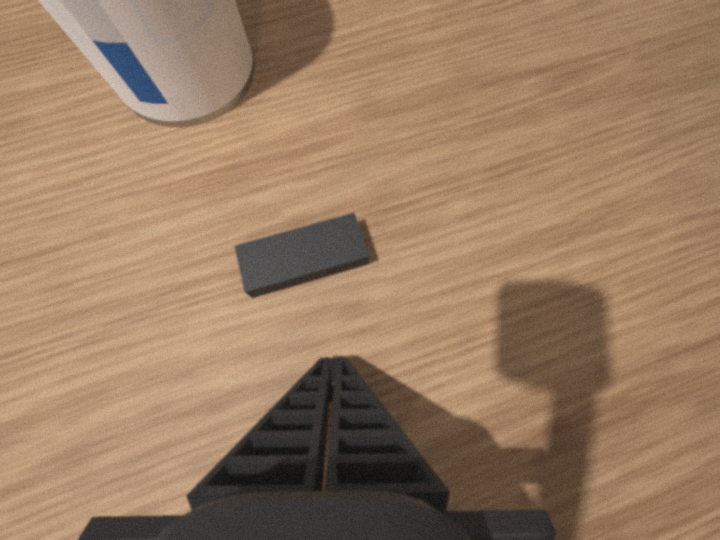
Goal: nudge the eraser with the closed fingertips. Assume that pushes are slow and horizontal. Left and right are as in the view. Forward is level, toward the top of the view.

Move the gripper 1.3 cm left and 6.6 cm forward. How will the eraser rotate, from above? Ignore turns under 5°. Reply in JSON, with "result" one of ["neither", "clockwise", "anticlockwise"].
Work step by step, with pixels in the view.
The push goes from (333, 366) to (308, 216).
In the view, it goes mostly up.
The center of mass is at (303, 255).
The push's line passes right of the center of mass.
Pushing up, right of the center of mass, turns it counterclockwise.
Answer: {"result": "anticlockwise"}

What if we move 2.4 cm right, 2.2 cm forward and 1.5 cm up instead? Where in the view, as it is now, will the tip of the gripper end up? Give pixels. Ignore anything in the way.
(395, 305)

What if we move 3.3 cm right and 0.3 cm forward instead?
(416, 359)

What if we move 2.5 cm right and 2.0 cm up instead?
(401, 364)
